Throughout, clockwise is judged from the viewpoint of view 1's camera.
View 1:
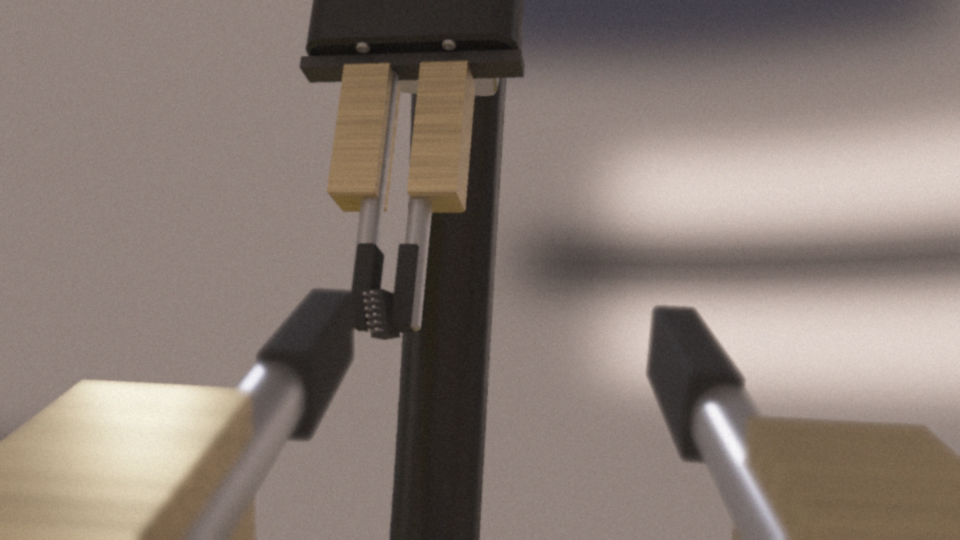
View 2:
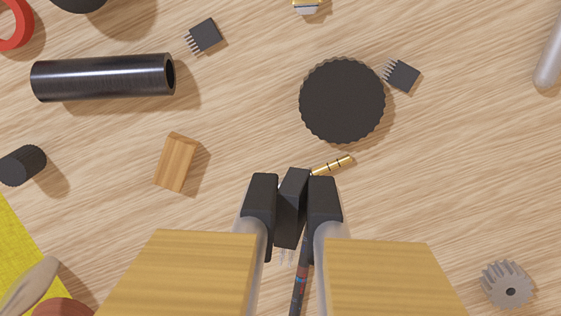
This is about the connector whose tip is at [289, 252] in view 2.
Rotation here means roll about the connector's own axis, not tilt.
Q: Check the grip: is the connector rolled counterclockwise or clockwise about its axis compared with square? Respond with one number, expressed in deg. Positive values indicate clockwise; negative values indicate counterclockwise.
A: -11
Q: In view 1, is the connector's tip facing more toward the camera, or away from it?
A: toward
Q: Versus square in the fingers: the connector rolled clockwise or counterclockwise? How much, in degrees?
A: 11° counterclockwise
